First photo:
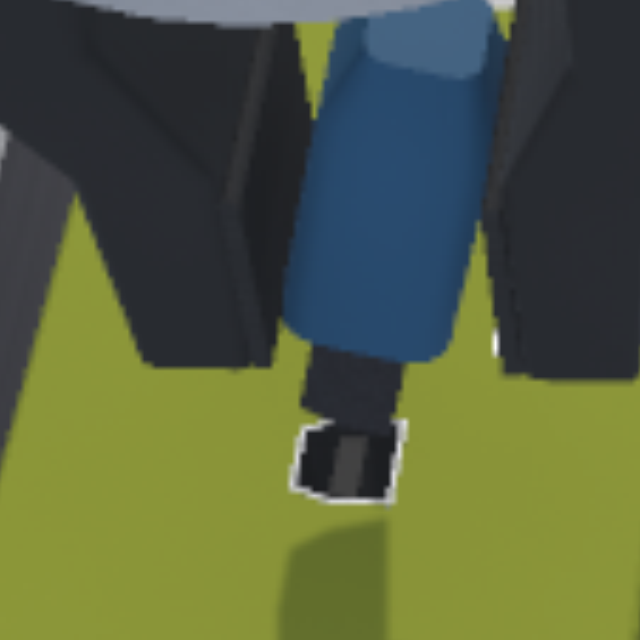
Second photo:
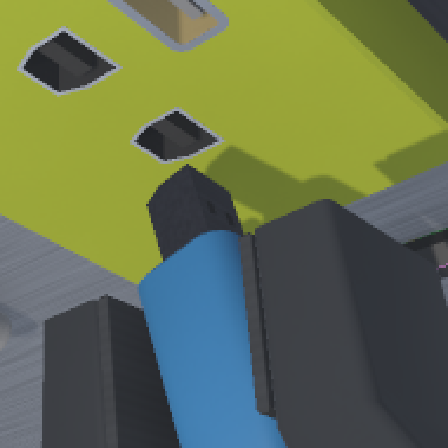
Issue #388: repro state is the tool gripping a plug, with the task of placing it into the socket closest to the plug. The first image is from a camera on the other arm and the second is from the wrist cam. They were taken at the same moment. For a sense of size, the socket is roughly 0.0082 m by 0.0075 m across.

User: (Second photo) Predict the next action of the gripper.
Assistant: Tilt the plug's tail end 11° to the left and 9° further from the camera, pivoting on its tip. Move the plug 1 mm to the left and 1 mm further from the camera. Then push it straight in.
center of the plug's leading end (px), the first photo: (350, 391)
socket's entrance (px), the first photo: (347, 459)
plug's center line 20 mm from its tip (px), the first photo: (387, 218)
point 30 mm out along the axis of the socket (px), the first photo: (303, 191)
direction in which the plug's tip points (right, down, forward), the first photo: [-0.20, 0.65, 0.73]
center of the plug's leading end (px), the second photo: (184, 194)
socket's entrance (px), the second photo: (173, 138)
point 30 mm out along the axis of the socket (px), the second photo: (184, 370)
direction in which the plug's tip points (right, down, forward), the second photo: [-0.20, -0.86, 0.48]
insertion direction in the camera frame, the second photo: [-0.02, -0.94, 0.33]
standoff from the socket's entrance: 8 mm
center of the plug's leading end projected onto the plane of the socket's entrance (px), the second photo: (181, 134)
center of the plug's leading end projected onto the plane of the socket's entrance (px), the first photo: (361, 460)
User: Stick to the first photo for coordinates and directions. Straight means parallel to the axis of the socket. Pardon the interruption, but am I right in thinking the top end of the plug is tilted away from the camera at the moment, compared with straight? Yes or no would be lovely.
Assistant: No
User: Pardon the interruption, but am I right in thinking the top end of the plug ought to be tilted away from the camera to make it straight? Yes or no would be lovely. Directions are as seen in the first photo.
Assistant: Yes
